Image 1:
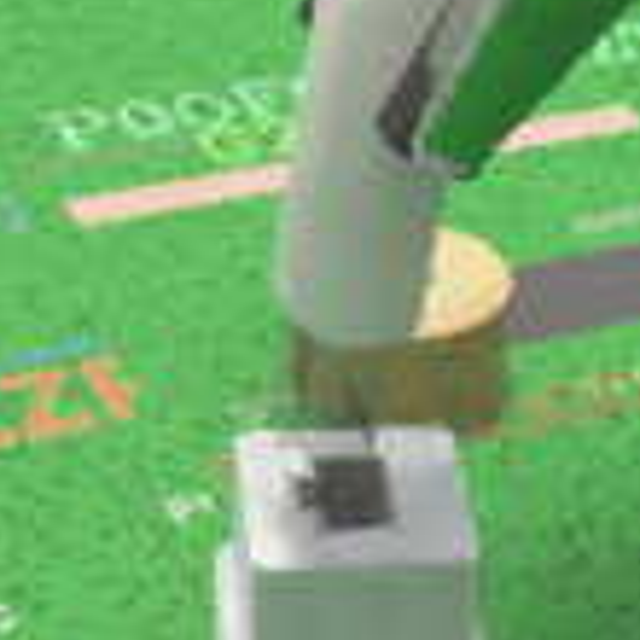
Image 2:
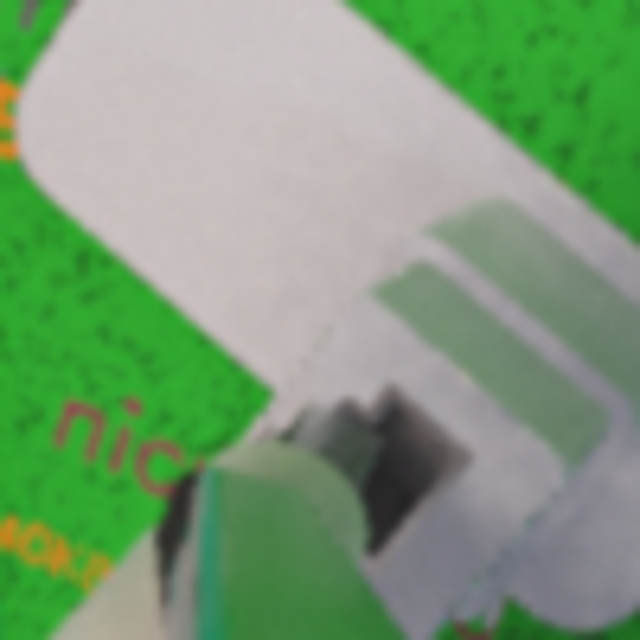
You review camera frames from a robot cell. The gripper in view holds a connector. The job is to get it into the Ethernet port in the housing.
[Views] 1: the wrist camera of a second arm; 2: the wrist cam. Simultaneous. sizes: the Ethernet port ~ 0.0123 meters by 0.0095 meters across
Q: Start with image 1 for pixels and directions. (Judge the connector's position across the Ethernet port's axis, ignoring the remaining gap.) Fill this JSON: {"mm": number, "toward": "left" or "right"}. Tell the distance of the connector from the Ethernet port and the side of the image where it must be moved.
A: {"mm": 3, "toward": "right"}

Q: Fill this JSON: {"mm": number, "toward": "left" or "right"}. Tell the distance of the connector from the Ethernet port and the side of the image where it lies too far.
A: {"mm": 3, "toward": "left"}

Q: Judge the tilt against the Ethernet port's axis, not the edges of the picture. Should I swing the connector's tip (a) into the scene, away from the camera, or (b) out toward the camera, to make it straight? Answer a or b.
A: a

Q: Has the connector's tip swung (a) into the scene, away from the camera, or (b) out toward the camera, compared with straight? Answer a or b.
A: b

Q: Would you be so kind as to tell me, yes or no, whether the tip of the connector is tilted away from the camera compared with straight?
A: No

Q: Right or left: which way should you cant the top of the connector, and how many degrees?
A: Left, 6 degrees

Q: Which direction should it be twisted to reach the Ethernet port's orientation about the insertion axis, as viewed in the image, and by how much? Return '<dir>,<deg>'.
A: clockwise,13

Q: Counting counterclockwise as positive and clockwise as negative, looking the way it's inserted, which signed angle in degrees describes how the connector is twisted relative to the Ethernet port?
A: 13°
